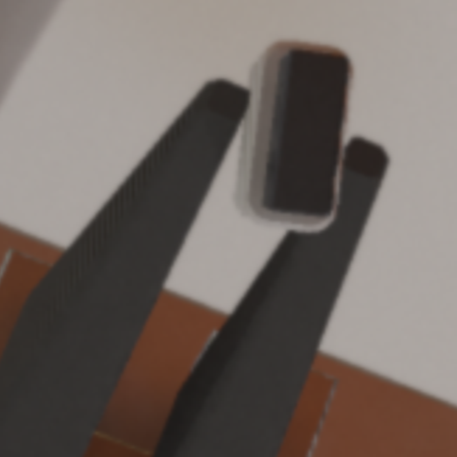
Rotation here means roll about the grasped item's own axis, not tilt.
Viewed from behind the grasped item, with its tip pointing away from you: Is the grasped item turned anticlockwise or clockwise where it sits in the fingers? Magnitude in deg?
15.6 deg clockwise

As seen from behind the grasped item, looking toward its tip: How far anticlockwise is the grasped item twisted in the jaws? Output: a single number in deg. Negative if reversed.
-15.6

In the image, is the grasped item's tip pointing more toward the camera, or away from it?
Toward

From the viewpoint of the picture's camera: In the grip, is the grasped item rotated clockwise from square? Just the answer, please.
No

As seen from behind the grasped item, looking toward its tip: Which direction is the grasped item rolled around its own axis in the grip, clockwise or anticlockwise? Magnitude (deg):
15.6 deg clockwise
